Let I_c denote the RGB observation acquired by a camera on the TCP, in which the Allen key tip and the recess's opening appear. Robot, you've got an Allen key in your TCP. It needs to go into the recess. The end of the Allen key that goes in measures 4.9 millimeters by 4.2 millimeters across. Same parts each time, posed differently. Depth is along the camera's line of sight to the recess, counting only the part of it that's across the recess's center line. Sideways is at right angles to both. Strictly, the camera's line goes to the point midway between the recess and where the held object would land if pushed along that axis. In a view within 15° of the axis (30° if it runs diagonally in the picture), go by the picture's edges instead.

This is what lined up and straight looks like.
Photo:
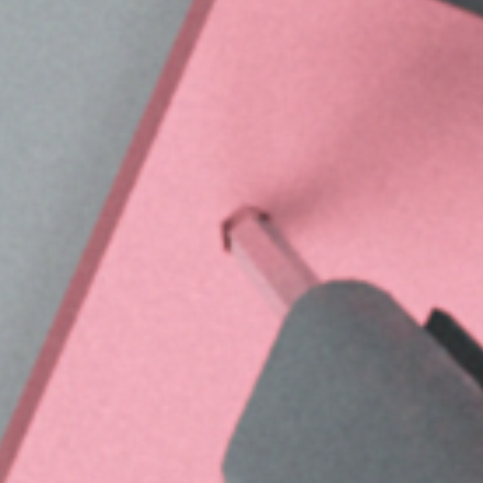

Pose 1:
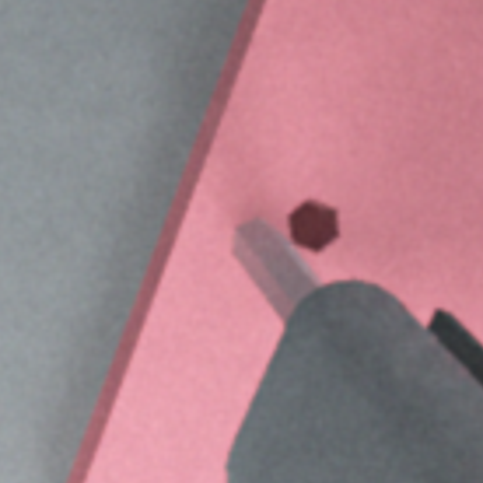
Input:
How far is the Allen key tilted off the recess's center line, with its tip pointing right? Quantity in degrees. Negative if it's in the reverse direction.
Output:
1
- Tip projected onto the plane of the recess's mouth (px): x=248, y=240

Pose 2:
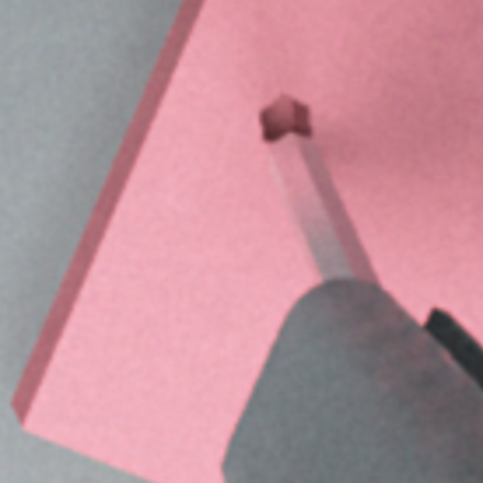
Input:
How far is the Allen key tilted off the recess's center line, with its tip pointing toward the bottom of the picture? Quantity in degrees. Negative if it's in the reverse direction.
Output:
-15
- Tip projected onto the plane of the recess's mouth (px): x=284, y=151

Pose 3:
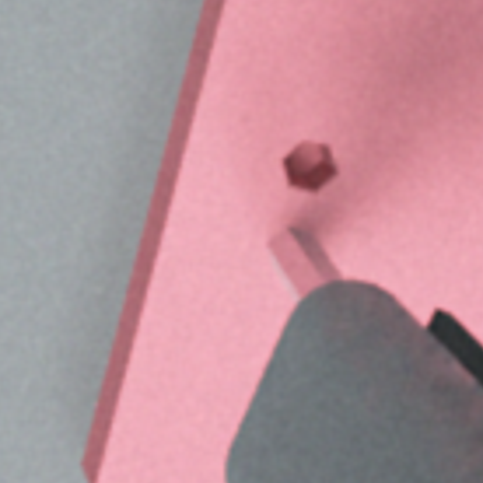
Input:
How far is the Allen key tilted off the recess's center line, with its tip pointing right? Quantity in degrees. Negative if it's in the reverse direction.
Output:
3
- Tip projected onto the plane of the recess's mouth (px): x=291, y=249

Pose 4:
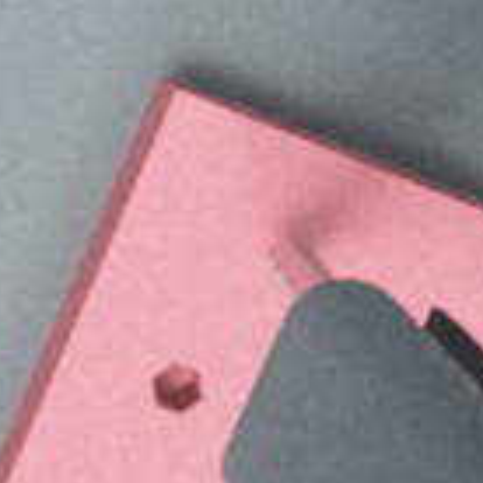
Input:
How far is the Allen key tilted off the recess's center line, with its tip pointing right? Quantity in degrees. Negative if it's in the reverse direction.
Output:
3
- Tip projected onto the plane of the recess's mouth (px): x=278, y=249

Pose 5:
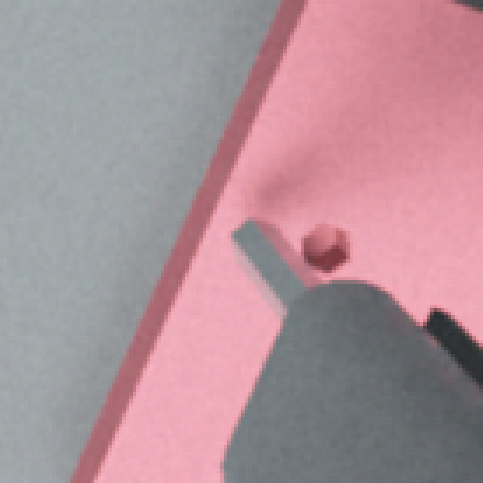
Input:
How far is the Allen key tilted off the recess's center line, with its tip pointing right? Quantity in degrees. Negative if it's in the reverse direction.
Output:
0
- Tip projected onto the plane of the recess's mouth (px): x=234, y=215
